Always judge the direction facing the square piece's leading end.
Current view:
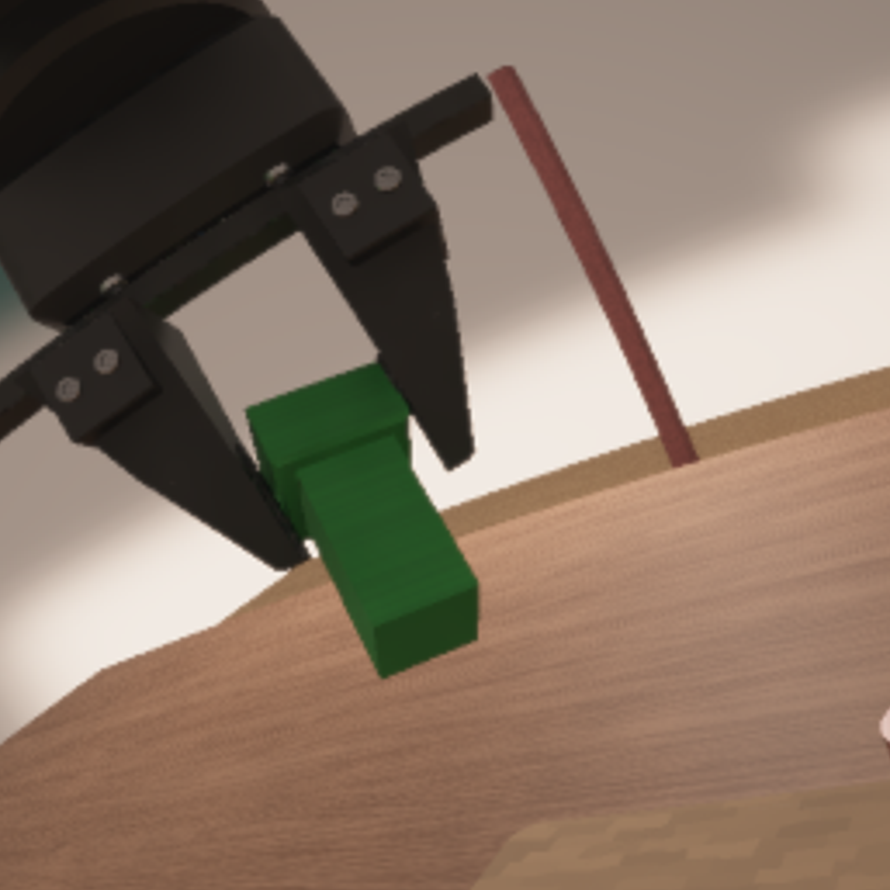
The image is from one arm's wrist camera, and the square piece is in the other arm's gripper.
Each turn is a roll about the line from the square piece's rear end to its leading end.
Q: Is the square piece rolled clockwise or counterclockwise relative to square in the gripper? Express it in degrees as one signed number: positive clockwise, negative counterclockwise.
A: 19
